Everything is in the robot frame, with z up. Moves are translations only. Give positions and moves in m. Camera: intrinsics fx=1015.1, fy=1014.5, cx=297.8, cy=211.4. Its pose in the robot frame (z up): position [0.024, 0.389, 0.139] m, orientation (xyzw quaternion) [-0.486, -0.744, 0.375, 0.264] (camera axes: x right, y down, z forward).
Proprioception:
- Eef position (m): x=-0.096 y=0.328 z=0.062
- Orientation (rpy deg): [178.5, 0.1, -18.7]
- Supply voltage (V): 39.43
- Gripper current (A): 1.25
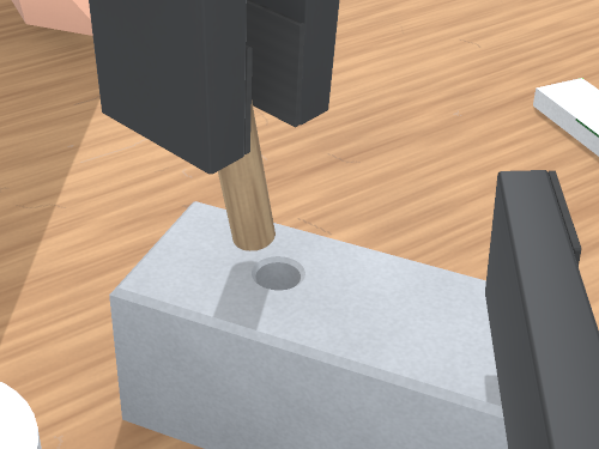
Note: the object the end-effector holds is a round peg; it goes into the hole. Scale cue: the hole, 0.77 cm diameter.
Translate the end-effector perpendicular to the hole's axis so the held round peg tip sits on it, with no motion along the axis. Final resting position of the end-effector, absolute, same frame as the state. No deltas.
x=-0.094 y=0.334 z=0.062

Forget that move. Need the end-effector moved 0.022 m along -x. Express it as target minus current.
x=-0.022 y=0.000 z=0.000
